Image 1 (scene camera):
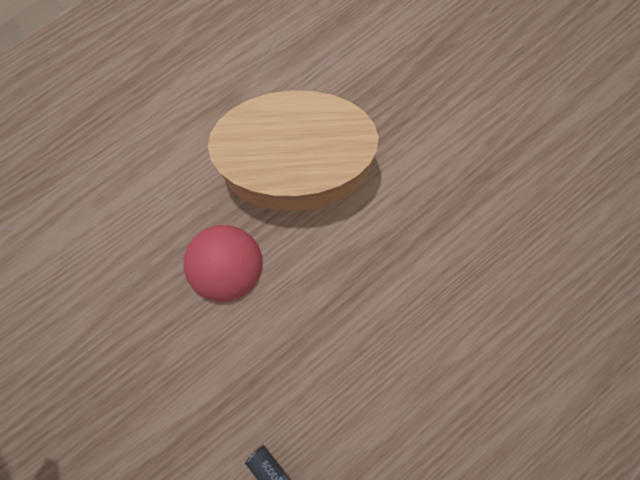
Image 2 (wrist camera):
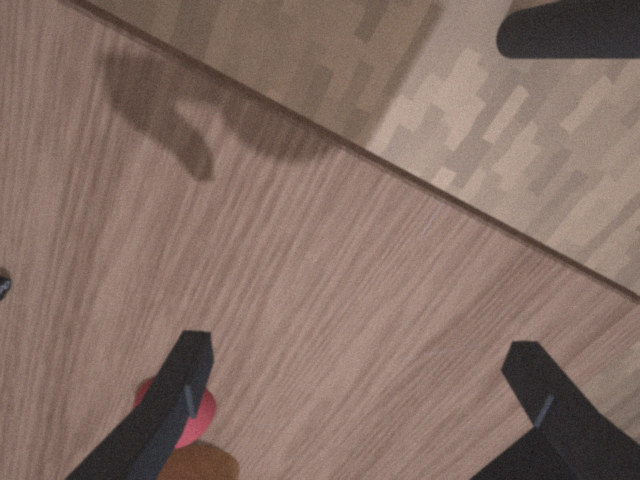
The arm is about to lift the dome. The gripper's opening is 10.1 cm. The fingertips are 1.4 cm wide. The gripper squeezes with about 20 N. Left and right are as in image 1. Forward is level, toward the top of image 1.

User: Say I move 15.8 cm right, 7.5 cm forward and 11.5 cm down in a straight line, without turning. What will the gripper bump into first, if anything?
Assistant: The table
